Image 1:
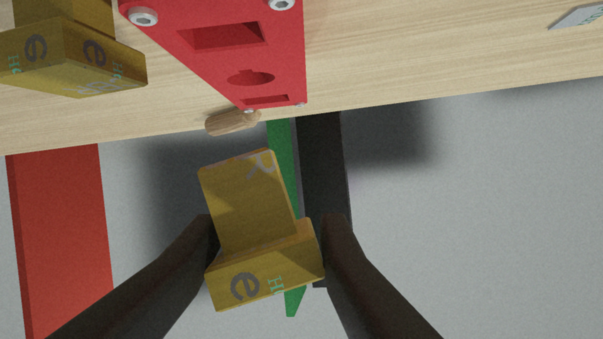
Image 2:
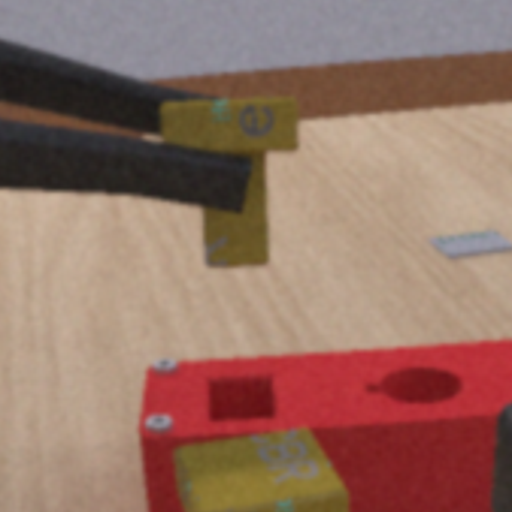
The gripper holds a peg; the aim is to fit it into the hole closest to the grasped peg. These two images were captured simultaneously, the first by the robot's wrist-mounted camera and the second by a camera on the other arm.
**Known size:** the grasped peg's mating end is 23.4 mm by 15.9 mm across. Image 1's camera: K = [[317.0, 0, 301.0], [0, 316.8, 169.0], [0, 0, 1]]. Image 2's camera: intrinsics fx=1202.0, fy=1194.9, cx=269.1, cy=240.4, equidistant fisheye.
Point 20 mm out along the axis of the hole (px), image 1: (229, 100)
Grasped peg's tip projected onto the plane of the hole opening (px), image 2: (247, 396)
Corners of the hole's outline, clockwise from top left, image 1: (173, 32), (256, 22), (265, 44), (195, 52)
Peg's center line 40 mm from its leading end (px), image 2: (231, 106)
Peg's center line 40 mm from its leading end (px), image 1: (274, 271)
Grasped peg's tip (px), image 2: (238, 261)
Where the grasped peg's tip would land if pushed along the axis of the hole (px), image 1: (224, 41)
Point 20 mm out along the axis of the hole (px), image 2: (236, 328)
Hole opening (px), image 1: (223, 39)
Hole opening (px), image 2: (241, 397)
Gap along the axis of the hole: 38.6 mm
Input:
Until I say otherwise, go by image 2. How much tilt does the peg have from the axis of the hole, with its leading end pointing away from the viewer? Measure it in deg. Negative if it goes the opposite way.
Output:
-12
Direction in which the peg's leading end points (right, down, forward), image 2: [0.04, 0.99, 0.11]
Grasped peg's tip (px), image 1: (237, 157)
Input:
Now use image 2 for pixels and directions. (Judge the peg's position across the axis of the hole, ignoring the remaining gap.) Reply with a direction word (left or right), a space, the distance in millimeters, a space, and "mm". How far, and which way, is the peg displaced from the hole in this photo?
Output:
right 1.7 mm
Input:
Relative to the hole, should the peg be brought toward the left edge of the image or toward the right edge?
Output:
It should be brought toward the left edge.
